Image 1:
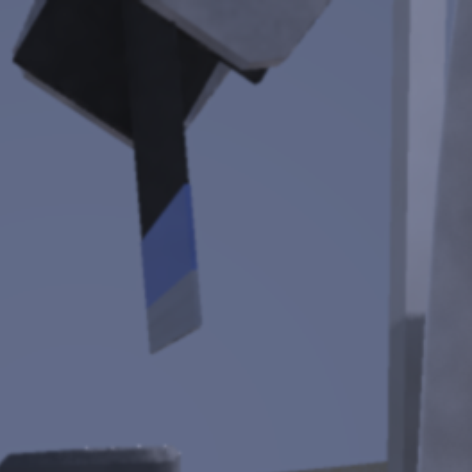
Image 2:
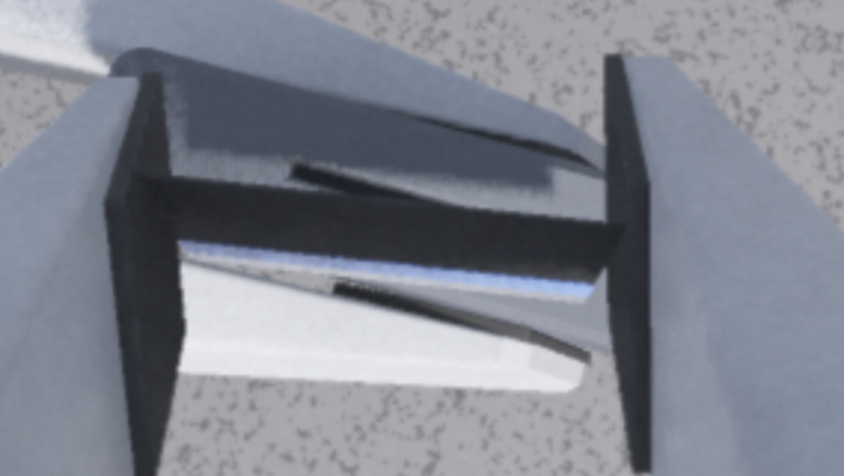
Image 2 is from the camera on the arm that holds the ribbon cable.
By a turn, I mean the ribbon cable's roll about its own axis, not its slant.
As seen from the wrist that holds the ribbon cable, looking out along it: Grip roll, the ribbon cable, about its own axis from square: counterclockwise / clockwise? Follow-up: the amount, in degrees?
8° clockwise

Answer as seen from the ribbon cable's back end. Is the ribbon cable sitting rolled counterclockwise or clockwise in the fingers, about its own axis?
Clockwise

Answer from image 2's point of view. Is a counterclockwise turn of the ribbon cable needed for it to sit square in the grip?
Yes
